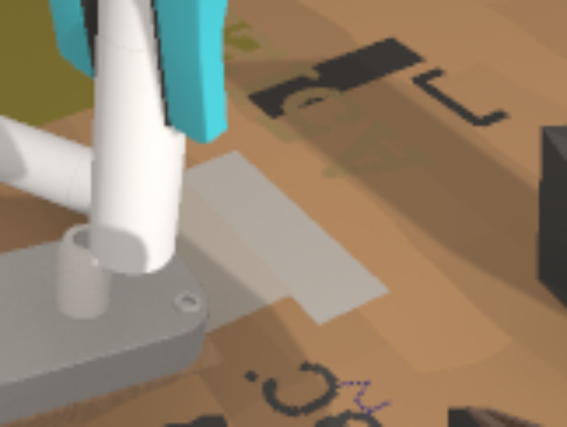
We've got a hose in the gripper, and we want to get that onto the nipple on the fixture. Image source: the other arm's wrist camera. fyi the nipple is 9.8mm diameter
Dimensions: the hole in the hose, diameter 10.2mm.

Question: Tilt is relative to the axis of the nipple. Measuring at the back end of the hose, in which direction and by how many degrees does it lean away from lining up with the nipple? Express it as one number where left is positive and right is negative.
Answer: +2°

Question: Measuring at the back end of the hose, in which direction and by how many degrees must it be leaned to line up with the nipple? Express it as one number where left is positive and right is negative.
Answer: -2°

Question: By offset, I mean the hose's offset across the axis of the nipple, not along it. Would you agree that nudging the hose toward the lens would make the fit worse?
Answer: Yes

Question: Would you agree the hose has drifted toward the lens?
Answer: Yes

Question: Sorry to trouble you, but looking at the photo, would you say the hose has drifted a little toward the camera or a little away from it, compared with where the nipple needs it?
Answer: toward

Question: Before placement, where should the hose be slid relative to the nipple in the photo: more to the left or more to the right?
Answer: It should be slid more to the left.

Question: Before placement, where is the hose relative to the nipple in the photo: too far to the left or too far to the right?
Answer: It's too far to the right.

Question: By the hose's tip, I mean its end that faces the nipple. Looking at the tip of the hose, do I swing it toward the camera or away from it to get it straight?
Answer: Toward

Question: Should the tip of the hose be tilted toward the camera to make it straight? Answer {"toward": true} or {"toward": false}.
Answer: {"toward": true}
